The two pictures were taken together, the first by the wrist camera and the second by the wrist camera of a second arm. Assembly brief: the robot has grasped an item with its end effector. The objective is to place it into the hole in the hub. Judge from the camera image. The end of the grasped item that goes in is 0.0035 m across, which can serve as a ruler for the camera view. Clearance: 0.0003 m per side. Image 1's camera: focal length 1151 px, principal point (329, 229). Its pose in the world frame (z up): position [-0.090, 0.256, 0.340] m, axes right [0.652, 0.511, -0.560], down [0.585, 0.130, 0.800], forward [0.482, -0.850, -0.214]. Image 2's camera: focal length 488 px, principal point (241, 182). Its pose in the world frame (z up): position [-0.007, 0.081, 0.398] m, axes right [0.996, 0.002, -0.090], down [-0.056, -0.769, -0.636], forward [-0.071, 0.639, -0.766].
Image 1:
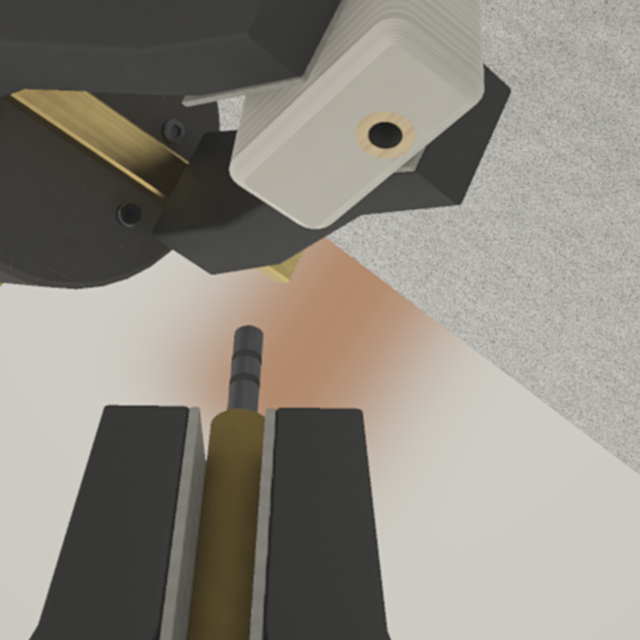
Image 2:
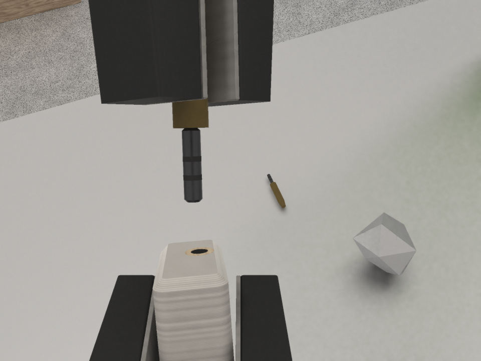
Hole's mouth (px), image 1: (385, 135)
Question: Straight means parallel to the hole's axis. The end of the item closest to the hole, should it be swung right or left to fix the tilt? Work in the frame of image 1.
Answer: It should be swung right.
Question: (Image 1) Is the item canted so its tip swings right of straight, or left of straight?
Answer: Left
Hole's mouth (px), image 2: (199, 251)
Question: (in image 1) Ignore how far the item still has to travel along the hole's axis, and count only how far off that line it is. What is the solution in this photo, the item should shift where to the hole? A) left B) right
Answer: B
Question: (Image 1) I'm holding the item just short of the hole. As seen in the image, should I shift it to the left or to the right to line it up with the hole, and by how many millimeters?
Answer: To the right, 13 mm
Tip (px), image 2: (193, 201)
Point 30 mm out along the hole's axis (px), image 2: (189, 127)
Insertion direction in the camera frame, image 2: [0.07, 0.99, 0.14]
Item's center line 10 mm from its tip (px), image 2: (191, 149)
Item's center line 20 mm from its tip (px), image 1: (236, 473)
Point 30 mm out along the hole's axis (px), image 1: (373, 325)
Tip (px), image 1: (249, 331)
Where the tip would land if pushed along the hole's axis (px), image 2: (200, 283)
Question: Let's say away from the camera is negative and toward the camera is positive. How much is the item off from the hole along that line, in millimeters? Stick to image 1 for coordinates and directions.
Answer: -19 mm
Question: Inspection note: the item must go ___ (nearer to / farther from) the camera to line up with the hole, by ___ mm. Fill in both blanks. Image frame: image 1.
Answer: Nearer to, 19 mm
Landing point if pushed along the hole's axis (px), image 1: (265, 236)
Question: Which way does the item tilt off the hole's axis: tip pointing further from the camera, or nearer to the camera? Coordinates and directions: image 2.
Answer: Nearer
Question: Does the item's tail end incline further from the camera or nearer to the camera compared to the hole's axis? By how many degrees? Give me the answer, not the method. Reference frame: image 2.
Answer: 2° further
